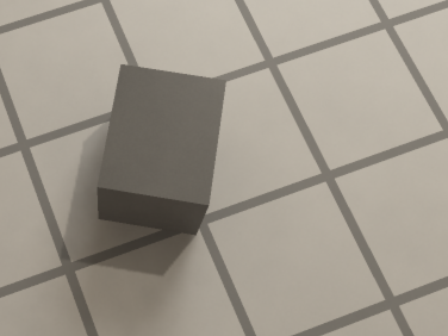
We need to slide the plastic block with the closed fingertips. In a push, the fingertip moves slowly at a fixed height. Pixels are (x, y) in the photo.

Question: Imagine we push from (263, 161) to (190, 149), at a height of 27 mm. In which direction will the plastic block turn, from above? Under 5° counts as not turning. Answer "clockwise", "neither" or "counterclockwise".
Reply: neither
